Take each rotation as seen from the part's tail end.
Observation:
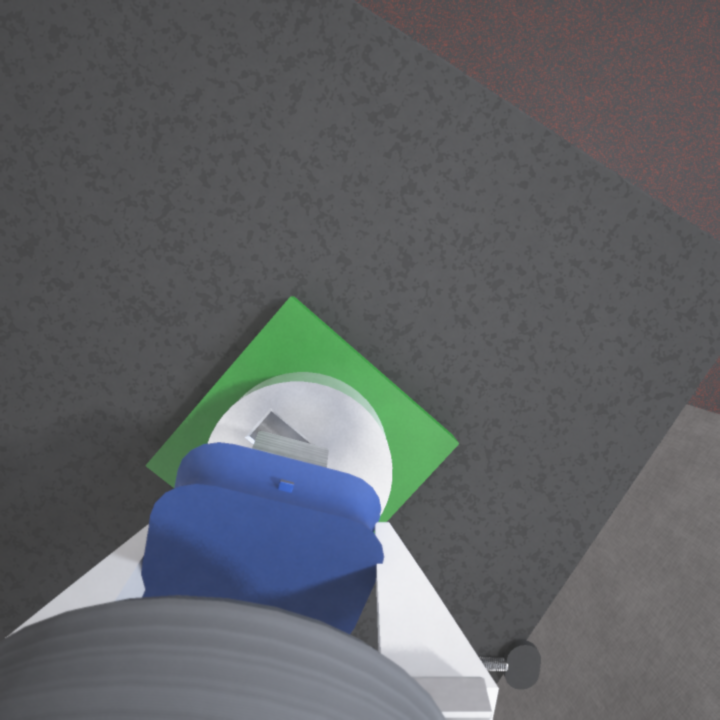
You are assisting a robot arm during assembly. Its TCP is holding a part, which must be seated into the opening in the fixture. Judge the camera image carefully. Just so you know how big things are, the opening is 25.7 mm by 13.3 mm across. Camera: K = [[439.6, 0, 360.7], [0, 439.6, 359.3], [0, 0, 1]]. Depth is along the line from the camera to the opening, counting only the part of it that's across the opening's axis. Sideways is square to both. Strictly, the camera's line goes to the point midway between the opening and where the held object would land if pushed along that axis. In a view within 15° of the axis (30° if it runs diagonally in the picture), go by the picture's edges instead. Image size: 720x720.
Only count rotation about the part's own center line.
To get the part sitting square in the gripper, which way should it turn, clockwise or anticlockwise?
anticlockwise
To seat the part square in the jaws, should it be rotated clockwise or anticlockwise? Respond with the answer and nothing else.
anticlockwise
